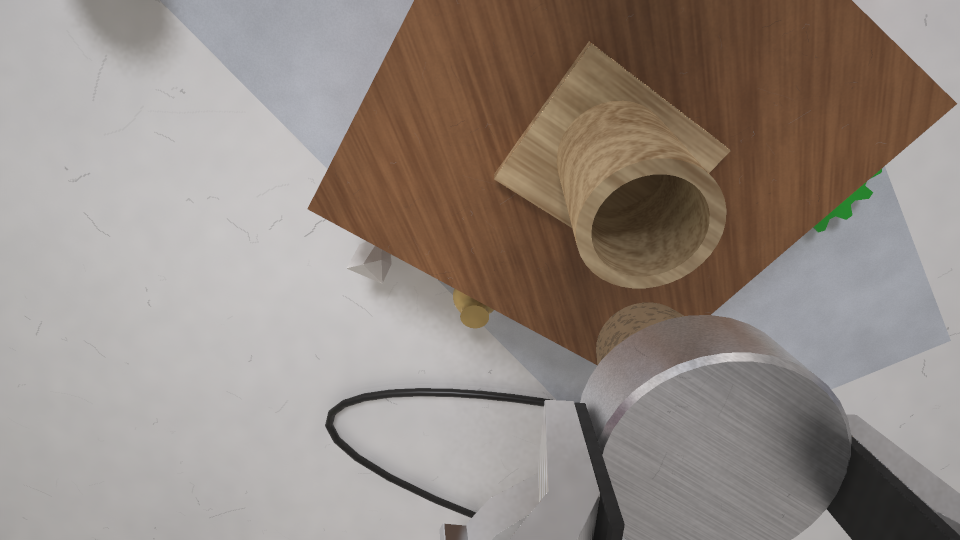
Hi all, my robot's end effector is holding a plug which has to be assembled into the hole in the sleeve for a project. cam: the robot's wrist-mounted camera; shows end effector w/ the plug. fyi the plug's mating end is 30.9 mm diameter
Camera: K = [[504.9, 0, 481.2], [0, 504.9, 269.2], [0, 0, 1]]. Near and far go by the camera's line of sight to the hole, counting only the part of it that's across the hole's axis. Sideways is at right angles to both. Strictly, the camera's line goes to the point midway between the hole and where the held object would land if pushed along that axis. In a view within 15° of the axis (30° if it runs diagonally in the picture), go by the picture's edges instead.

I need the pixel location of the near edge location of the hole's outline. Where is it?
(630, 180)

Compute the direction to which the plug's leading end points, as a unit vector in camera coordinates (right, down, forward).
[0.01, -0.32, 0.95]

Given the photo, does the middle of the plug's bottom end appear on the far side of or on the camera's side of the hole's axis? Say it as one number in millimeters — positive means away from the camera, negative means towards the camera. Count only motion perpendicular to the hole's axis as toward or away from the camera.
15.3

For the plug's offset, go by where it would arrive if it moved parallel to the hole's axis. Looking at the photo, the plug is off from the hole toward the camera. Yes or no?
No

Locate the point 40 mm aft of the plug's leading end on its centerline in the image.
(709, 450)

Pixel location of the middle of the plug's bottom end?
(643, 346)

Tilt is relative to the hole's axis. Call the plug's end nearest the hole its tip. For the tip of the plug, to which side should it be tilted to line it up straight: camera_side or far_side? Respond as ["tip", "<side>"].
["tip", "camera_side"]

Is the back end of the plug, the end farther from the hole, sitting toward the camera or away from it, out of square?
Toward the camera

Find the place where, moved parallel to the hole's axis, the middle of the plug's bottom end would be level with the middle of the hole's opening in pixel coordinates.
(622, 287)

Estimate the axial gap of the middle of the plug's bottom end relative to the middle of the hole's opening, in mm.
25.7 mm

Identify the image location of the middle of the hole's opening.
(649, 228)
